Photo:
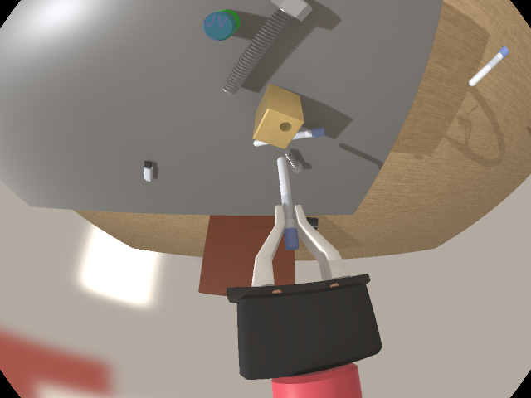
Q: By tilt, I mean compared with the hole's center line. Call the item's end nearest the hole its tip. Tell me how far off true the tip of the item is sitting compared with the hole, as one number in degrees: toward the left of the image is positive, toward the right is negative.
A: 5°

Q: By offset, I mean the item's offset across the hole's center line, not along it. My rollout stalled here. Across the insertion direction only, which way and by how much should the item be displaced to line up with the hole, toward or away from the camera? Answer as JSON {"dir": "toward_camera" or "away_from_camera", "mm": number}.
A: {"dir": "toward_camera", "mm": 30.5}

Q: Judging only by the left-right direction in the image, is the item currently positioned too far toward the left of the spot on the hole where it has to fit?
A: Yes

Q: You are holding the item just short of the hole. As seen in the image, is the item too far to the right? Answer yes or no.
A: No

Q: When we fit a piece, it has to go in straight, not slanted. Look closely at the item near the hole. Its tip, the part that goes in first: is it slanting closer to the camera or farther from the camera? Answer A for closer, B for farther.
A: A

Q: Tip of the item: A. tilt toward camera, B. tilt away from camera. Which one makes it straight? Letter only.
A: B

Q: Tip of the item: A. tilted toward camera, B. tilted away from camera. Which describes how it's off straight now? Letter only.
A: A
